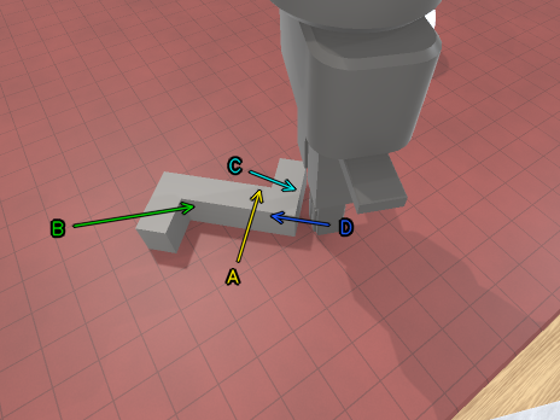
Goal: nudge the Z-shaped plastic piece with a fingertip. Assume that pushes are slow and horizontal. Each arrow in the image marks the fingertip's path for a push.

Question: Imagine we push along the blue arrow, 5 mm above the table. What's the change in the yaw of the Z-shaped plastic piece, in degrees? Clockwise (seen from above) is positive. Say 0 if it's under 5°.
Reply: 0
